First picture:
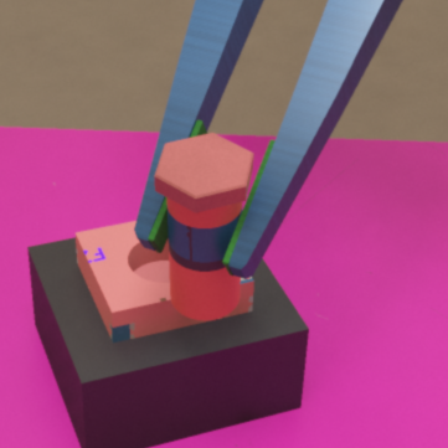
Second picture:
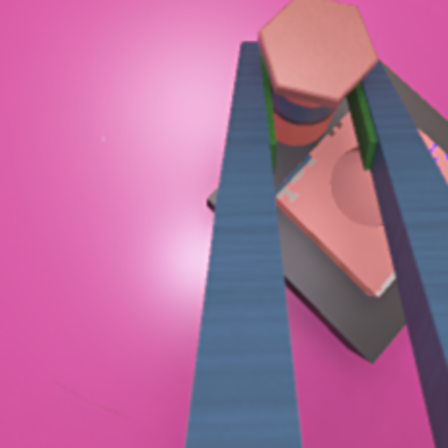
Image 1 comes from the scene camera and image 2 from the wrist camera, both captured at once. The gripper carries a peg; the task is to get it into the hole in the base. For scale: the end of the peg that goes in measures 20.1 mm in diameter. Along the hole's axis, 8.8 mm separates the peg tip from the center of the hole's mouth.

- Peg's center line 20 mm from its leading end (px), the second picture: (303, 88)
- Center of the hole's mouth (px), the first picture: (165, 258)
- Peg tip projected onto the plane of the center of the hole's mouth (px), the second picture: (291, 118)

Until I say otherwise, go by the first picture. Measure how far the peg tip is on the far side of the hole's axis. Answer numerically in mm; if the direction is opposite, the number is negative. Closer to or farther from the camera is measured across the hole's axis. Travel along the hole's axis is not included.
-28

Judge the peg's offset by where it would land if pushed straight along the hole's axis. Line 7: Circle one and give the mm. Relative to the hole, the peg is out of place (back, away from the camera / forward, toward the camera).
Forward, toward the camera, 28 mm
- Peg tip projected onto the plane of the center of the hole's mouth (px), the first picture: (204, 318)
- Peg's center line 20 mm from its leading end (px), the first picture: (204, 244)

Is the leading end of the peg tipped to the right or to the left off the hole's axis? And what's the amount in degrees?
1° right

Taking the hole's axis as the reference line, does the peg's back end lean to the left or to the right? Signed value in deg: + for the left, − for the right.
1
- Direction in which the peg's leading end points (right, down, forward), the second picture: [-0.02, 0.38, 0.92]
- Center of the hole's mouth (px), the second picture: (370, 185)

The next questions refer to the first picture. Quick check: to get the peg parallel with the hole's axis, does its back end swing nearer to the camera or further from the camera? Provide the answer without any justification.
Further
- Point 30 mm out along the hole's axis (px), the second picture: (399, 172)
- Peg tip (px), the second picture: (295, 111)
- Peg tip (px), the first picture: (205, 294)
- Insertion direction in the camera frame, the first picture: [-0.03, 0.79, 0.61]
